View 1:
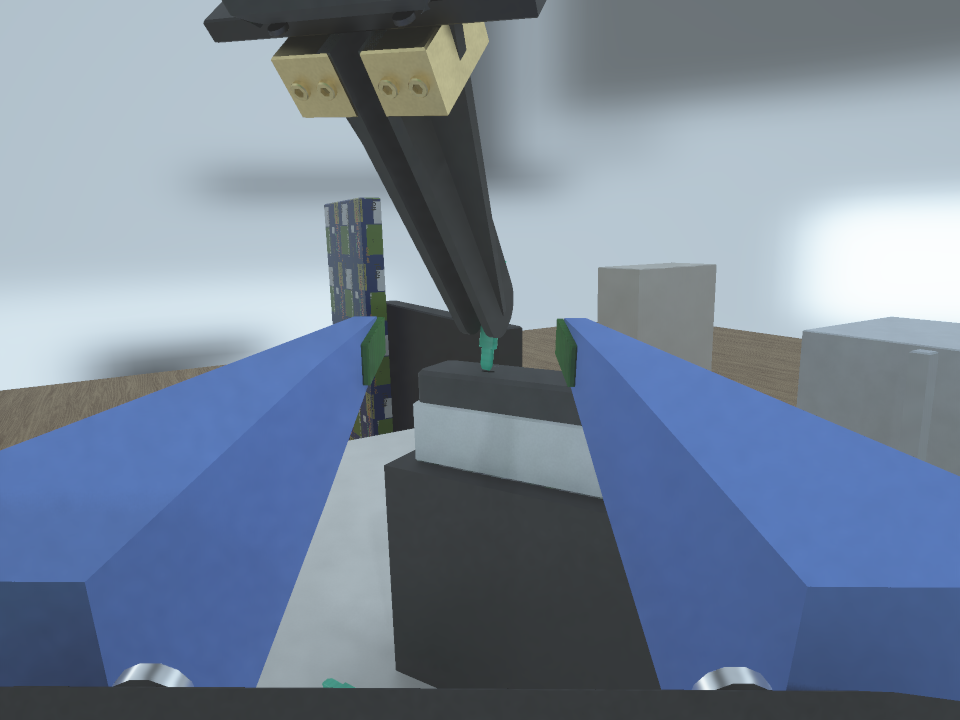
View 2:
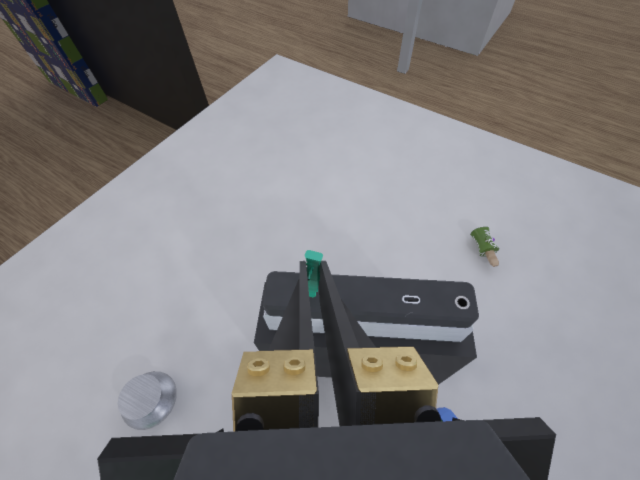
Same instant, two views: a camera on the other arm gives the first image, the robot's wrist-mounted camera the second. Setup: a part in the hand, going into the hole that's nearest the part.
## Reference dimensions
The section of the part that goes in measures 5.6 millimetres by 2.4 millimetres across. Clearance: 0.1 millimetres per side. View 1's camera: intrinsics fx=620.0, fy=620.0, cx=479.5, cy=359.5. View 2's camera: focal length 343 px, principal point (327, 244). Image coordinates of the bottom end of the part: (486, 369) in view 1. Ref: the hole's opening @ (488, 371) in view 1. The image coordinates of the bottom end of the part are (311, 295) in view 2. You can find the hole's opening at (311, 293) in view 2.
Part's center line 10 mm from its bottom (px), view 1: (488, 344)
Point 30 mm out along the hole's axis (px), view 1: (486, 296)
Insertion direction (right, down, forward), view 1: [0.02, 0.98, 0.20]
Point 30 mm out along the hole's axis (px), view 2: (308, 270)
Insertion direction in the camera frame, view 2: [0.01, 0.53, 0.85]
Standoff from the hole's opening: 1.2 mm
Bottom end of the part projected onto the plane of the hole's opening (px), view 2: (311, 296)
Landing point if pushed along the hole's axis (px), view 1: (486, 372)
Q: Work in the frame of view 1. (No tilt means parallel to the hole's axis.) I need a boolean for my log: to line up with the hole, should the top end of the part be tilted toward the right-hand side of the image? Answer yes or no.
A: no
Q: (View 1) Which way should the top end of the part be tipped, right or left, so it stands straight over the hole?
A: It should be tipped left.
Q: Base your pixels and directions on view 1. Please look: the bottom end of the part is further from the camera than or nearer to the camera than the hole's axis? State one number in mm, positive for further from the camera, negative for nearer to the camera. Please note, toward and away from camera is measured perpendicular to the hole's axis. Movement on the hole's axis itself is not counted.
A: -1.7
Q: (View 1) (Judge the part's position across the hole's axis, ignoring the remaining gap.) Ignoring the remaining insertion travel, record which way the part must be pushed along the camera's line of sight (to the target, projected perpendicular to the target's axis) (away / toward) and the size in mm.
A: Away, 1.7 mm
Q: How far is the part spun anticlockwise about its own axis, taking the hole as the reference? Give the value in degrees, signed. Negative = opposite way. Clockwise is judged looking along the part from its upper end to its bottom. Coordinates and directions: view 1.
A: -10.4
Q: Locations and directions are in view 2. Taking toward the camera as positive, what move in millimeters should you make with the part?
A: -1.9 mm
